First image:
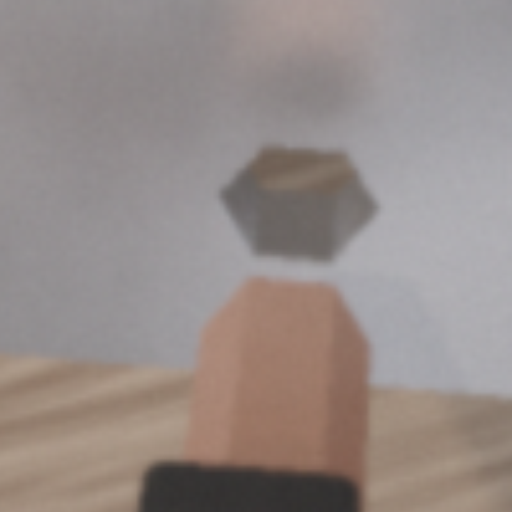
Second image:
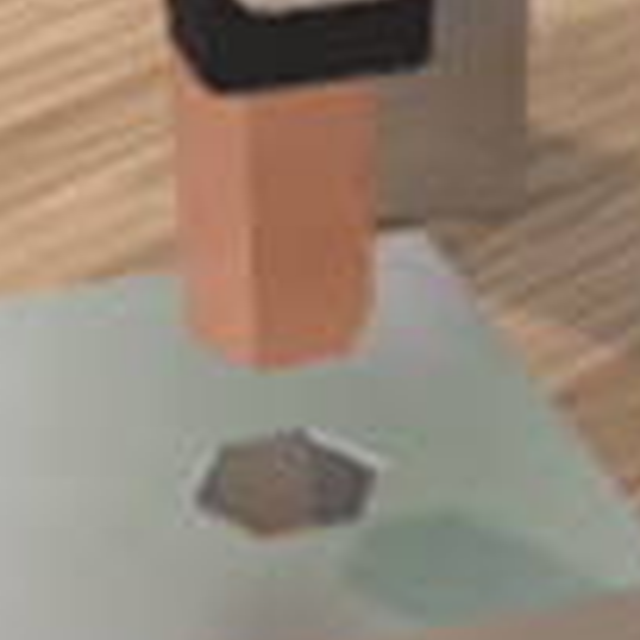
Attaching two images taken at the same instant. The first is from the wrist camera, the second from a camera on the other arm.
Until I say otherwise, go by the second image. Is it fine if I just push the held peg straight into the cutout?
Yes. It's lined up and straight, so slide it straight in.
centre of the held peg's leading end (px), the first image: (286, 329)
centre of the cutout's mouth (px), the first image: (298, 206)
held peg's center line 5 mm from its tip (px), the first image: (280, 396)
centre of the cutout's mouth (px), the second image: (285, 482)
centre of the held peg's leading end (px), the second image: (279, 325)
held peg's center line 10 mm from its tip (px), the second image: (275, 165)
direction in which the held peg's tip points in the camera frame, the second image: [0.03, 0.82, 0.57]
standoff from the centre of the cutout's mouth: 11 mm
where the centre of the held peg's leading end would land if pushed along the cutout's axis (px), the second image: (283, 481)
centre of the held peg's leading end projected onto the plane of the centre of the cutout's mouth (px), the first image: (297, 205)
